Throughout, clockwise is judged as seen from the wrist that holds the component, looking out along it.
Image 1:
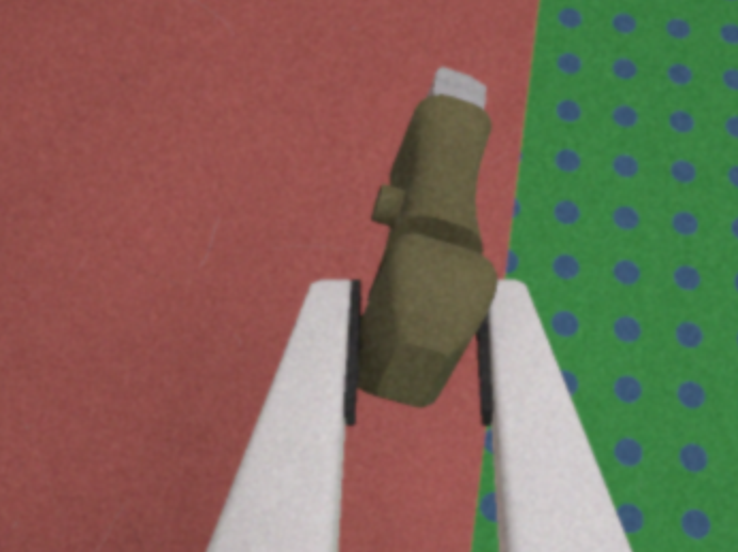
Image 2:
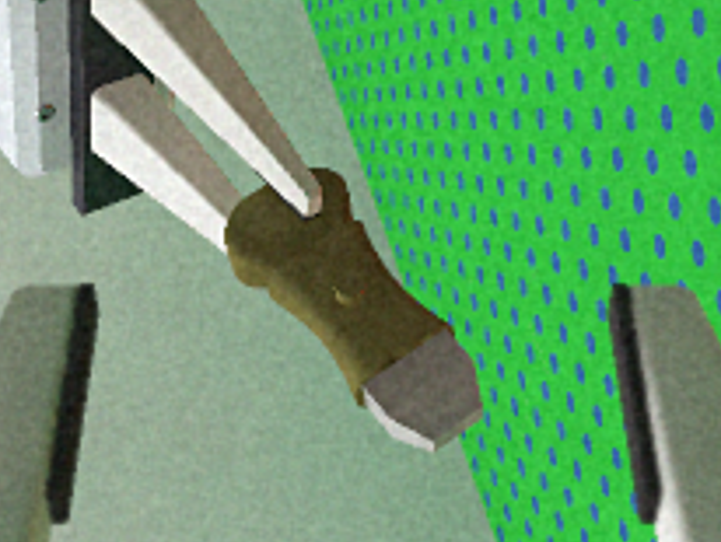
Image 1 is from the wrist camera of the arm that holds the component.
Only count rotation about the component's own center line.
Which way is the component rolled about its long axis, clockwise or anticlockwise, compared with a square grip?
clockwise

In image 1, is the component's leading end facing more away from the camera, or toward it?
away
